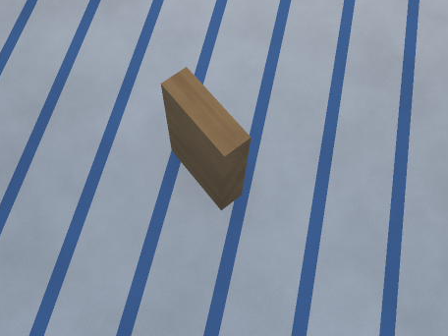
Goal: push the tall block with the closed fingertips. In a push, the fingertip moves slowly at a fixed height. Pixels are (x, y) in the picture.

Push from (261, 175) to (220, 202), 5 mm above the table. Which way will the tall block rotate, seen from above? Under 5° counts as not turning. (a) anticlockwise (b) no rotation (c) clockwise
c
